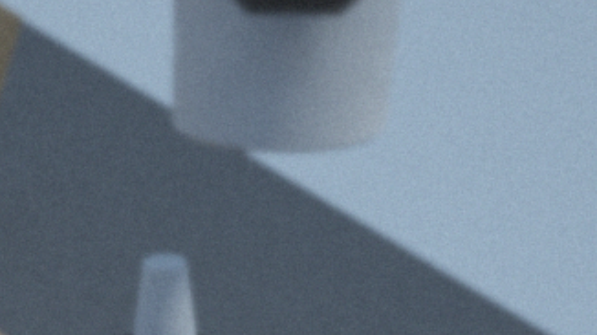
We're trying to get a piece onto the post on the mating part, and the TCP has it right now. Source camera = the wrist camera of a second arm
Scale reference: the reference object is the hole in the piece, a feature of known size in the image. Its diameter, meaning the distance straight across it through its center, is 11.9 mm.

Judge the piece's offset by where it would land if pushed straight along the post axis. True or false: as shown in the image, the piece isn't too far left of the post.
True

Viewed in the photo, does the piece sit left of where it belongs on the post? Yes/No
No

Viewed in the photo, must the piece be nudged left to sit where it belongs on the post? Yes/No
Yes

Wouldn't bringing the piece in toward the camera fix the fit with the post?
No
